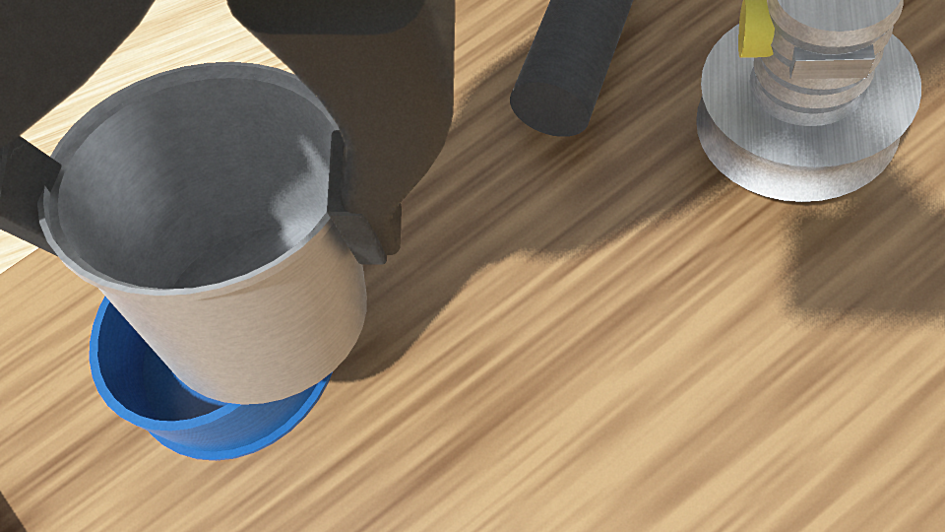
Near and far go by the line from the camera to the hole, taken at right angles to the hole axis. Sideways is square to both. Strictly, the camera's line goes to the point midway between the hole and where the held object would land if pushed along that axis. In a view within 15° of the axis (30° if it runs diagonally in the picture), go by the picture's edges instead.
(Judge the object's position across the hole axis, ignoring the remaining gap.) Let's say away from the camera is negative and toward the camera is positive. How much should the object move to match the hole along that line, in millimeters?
-19 mm

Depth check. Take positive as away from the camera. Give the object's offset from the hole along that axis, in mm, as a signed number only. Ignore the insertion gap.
-19

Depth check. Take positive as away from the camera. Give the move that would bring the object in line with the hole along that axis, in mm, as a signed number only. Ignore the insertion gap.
+19

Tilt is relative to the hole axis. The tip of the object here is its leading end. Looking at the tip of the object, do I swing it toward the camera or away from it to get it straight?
Toward

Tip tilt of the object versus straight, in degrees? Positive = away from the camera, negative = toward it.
+3°

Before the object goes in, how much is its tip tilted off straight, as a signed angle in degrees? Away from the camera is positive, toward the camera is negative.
+3°

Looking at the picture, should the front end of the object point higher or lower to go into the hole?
higher
